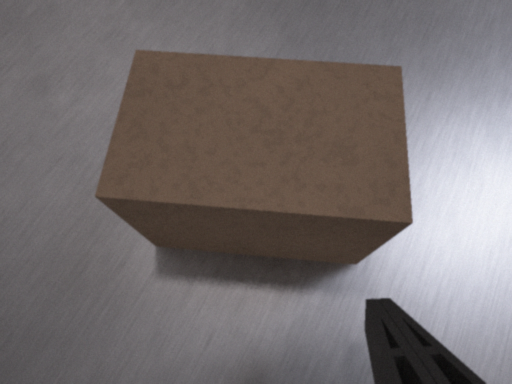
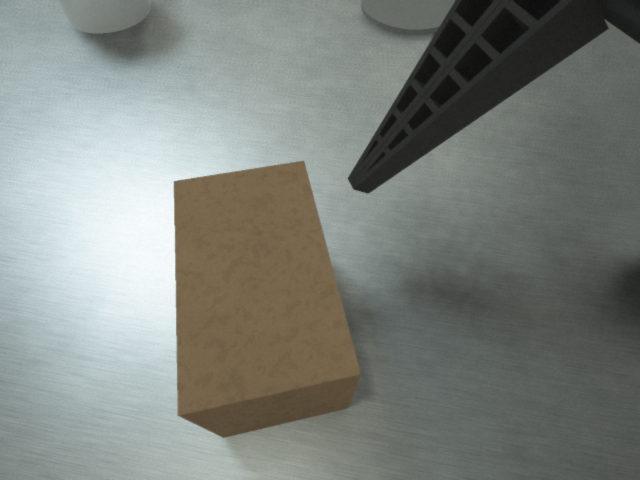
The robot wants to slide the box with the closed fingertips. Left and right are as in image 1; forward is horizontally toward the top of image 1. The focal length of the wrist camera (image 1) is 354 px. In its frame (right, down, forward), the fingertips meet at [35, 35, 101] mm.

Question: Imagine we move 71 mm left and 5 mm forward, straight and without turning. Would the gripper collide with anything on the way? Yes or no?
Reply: No

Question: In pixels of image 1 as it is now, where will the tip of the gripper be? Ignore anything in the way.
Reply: [132, 297]

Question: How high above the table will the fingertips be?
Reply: 46 mm

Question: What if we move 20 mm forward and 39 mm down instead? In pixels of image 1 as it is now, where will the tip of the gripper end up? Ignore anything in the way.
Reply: [341, 266]

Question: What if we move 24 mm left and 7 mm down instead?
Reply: [292, 315]
